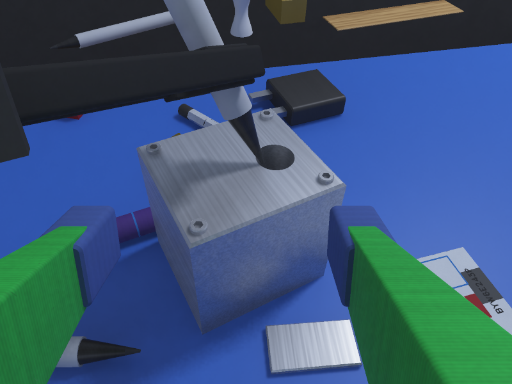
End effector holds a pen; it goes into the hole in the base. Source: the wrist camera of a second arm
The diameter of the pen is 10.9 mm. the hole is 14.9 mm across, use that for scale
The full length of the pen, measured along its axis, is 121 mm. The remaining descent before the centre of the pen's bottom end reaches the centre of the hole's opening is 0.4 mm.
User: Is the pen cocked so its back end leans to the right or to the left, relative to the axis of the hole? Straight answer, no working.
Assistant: Left
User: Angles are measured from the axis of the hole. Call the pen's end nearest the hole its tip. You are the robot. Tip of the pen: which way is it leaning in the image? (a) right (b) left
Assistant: a
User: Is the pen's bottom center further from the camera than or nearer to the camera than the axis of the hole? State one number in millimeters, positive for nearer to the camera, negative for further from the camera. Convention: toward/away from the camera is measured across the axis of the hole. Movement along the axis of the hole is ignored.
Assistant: 4.3
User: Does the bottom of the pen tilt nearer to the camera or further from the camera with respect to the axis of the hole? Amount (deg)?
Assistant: Nearer, 13 degrees
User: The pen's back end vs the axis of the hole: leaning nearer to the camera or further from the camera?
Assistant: Further
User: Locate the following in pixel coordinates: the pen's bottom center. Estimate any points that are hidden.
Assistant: [262, 163]
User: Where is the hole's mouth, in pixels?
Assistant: [275, 157]
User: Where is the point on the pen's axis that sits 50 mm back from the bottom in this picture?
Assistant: [199, 33]
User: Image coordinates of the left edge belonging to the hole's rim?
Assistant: [255, 155]
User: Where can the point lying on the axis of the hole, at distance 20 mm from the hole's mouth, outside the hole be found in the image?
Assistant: [278, 113]
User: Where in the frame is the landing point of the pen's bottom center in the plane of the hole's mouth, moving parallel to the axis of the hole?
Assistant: [262, 163]
